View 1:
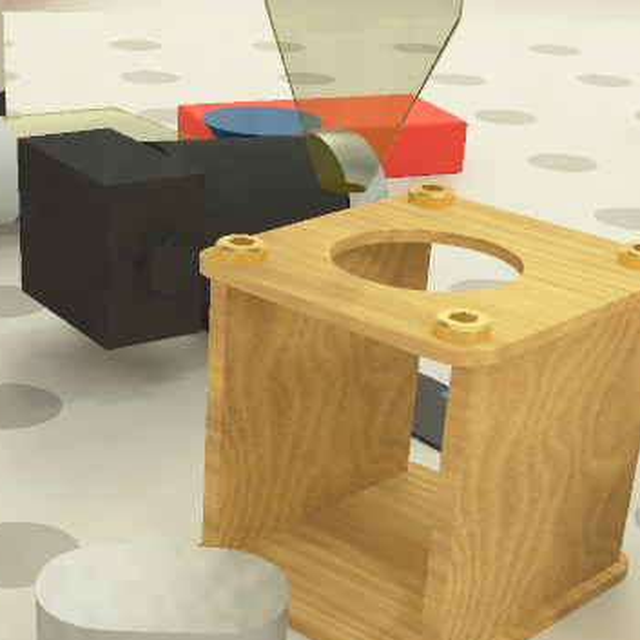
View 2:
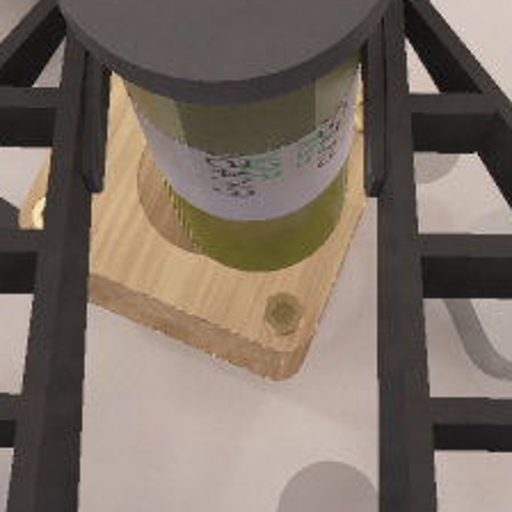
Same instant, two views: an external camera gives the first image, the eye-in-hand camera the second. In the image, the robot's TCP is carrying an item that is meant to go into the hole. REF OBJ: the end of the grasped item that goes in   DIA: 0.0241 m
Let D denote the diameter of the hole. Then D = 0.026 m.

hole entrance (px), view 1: (426, 258)
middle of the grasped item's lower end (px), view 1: (343, 187)
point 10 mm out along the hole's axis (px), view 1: (434, 184)
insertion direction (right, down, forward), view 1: [-0.04, 0.87, 0.49]
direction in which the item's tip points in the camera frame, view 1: [-0.07, 0.89, 0.45]
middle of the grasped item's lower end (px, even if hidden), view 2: (264, 223)
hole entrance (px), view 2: (215, 178)
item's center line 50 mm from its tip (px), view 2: (250, 120)
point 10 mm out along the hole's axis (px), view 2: (213, 161)
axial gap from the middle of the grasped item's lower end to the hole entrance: 10.3 mm
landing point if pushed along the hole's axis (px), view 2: (264, 237)
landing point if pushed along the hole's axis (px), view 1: (337, 264)

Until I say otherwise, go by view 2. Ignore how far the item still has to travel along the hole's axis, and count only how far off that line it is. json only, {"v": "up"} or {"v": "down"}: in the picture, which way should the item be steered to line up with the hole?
{"v": "up"}

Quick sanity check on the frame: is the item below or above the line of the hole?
Below

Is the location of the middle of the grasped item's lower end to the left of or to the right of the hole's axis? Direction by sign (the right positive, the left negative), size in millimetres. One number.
+8.1

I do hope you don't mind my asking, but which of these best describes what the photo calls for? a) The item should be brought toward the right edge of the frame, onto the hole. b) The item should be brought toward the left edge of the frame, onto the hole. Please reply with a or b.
b

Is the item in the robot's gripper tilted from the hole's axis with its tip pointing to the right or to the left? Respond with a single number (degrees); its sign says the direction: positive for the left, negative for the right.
-3

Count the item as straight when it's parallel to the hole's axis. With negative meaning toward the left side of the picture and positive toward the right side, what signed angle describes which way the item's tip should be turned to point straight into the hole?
-3°

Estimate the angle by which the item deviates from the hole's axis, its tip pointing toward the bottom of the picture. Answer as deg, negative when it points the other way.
+1

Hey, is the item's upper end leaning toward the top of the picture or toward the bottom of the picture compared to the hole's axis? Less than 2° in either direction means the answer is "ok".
ok
